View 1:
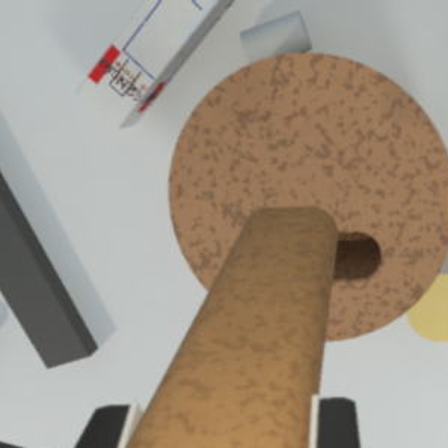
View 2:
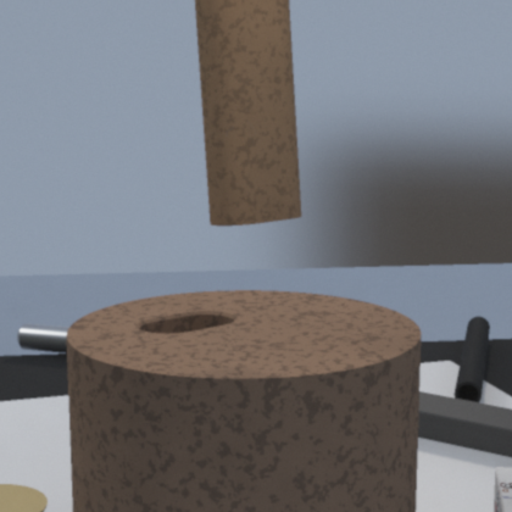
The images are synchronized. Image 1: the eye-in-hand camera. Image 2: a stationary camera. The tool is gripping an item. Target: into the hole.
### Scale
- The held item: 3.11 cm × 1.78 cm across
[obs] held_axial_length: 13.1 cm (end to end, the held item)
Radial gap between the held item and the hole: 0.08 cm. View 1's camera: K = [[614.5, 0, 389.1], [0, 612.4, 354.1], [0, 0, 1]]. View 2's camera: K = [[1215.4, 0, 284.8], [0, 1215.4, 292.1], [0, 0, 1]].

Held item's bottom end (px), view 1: (291, 233)
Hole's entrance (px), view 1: (340, 257)
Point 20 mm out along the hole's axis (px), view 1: (337, 272)
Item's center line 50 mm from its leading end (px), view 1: (271, 297)
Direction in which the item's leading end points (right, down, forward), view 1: [-0.03, -0.50, 0.86]
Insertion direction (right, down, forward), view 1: [-0.03, -0.42, 0.91]
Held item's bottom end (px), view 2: (256, 220)
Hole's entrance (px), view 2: (187, 321)
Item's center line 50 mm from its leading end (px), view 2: (246, 55)
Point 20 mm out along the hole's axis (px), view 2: (186, 260)
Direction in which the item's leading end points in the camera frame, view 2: [0.06, 0.99, 0.15]
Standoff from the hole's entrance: 33.5 mm
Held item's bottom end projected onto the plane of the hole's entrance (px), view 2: (256, 325)
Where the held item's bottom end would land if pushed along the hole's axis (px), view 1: (301, 212)

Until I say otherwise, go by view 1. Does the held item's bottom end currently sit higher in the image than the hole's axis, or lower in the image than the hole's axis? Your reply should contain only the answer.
Higher

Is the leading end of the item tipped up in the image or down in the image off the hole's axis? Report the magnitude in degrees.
Up, 5 degrees

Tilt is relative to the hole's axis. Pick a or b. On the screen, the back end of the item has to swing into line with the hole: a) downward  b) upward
b

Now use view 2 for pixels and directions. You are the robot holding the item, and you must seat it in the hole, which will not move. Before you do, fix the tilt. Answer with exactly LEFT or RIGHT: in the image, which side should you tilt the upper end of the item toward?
RIGHT

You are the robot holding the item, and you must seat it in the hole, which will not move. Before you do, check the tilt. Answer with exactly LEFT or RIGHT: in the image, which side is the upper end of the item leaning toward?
LEFT

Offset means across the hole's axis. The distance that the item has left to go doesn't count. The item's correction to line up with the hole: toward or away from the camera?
Away

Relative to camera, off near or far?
Near
